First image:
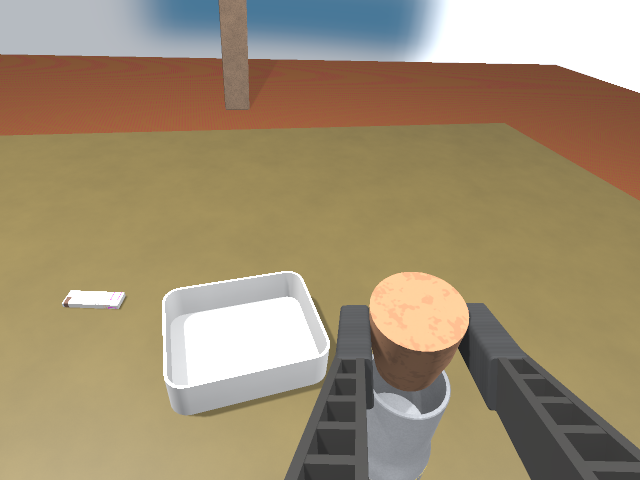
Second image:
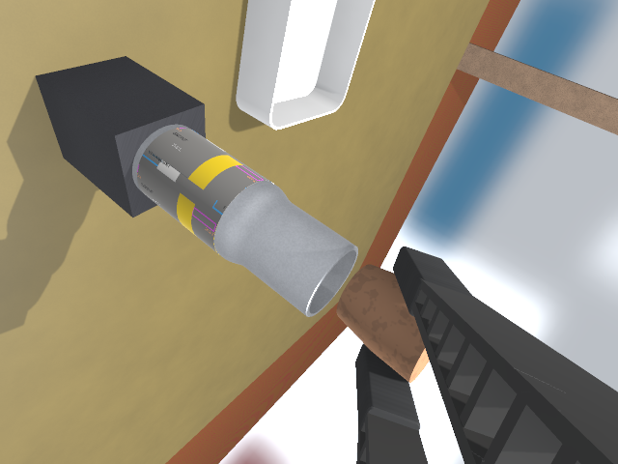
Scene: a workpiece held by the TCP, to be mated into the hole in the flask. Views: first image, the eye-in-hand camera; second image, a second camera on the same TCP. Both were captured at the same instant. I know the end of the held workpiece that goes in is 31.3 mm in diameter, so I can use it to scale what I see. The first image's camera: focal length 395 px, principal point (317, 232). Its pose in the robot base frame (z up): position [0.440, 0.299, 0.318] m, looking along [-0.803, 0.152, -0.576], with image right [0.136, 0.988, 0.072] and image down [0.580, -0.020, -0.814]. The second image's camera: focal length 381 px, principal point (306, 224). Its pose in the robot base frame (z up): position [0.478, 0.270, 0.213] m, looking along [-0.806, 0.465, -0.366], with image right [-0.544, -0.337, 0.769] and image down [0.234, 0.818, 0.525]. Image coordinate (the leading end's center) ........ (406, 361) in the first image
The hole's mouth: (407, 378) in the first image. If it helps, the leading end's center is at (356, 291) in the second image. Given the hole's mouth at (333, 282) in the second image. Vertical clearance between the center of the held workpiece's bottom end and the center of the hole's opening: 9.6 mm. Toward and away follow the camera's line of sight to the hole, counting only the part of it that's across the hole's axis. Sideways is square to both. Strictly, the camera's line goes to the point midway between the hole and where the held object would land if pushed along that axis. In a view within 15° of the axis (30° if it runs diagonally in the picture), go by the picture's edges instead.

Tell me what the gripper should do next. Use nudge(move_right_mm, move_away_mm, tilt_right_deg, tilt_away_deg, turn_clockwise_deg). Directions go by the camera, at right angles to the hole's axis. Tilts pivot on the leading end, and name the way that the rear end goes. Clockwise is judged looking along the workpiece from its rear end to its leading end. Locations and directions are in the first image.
nudge(2.5, 0.1, 2, 9, 0)
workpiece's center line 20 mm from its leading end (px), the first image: (412, 333)
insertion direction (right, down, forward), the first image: [-0.07, 0.81, 0.58]
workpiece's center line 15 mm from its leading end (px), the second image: (387, 311)
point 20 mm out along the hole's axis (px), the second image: (373, 311)
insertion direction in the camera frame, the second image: [-0.77, -0.52, 0.37]
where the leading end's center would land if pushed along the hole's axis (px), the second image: (337, 277)
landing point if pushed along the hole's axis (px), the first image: (401, 375)
